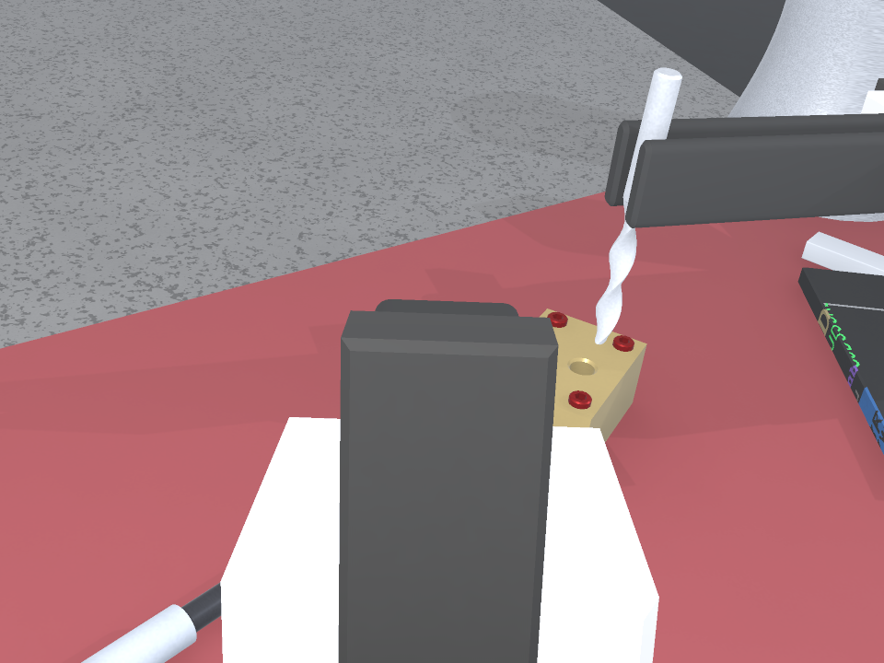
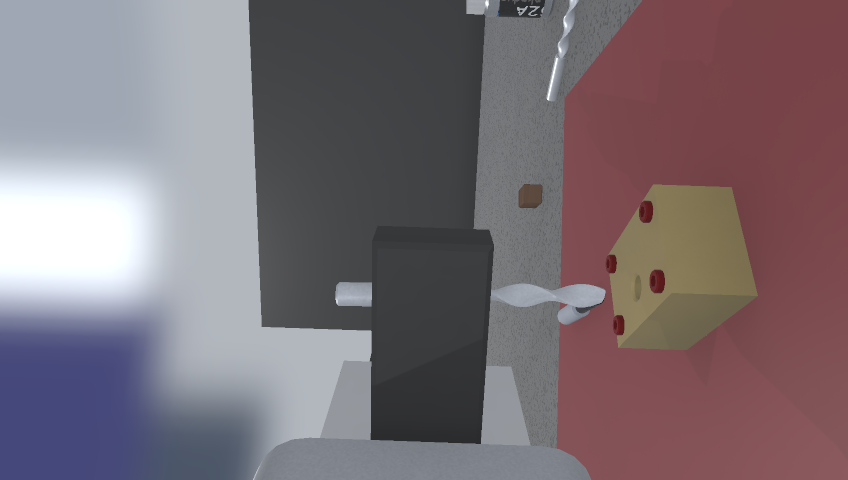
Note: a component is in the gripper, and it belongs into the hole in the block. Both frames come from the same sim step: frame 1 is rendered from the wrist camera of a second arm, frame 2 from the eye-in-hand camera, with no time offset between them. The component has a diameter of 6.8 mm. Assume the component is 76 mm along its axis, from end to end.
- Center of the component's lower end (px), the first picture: (601, 338)
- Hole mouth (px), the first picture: (582, 366)
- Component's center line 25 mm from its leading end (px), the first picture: (621, 259)
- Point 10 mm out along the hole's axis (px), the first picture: (588, 336)
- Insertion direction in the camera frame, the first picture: [-0.10, 0.84, 0.54]
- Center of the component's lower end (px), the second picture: (602, 295)
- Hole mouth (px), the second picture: (636, 287)
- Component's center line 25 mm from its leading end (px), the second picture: (515, 295)
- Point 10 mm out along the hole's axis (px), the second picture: (601, 286)
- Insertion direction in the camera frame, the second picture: [1.00, 0.03, 0.00]
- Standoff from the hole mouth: 10.4 mm
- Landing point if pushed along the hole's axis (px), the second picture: (638, 297)
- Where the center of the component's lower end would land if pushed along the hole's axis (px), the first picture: (594, 369)

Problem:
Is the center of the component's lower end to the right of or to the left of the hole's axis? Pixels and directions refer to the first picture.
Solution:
Right

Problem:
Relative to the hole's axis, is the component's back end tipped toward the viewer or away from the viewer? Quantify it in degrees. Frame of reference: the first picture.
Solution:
Toward, 0.4°

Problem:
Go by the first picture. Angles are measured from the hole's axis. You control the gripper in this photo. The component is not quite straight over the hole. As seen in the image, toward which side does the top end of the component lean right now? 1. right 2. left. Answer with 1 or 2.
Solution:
1

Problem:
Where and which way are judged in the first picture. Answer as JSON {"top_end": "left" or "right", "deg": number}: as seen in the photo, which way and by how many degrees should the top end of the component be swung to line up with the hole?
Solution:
{"top_end": "left", "deg": 1.7}

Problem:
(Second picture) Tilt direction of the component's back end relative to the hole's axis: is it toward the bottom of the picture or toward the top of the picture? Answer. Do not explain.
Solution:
Down

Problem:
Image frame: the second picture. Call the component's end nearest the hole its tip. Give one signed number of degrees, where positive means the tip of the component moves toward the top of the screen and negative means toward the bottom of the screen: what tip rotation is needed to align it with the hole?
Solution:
-1.6

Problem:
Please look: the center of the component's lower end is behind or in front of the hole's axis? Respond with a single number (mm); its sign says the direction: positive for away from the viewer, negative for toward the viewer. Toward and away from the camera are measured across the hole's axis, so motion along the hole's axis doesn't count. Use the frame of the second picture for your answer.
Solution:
-1.8
